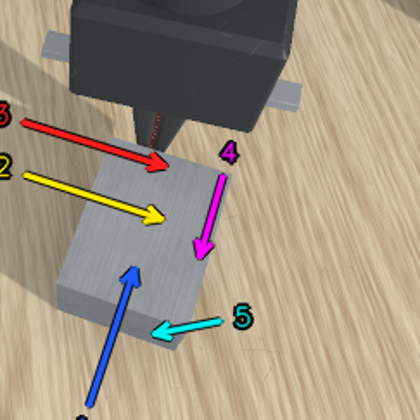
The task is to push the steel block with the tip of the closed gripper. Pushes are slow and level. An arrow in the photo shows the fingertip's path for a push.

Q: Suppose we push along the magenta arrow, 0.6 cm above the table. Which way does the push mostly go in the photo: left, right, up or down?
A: down

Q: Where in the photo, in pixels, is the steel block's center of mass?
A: (142, 243)

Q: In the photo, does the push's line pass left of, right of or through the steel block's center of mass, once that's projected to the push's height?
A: Right of it

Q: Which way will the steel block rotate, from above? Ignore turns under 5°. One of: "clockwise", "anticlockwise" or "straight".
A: clockwise
